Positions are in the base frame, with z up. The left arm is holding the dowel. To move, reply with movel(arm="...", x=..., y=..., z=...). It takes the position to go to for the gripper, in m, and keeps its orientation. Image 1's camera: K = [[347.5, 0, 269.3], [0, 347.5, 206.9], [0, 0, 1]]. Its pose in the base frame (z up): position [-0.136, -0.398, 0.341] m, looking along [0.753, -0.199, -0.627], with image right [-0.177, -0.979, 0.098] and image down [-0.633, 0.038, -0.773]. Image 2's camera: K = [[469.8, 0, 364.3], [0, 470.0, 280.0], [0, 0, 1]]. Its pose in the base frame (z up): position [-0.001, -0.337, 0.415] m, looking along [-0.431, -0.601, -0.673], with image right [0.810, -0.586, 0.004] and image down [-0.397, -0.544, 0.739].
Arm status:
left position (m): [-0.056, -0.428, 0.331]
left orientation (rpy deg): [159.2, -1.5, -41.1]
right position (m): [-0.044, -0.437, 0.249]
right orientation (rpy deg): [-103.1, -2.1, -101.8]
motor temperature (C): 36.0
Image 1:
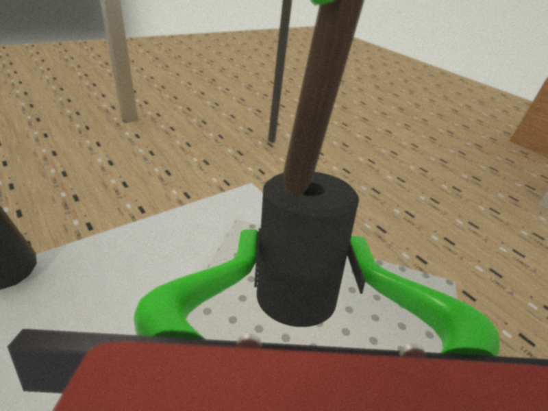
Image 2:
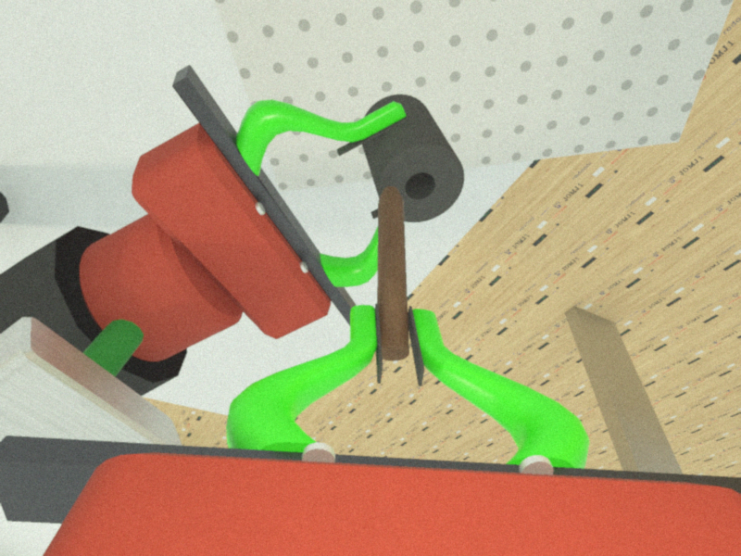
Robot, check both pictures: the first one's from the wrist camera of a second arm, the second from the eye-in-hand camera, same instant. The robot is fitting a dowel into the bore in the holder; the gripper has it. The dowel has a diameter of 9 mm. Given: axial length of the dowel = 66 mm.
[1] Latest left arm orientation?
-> [159.2, -1.5, -41.1]
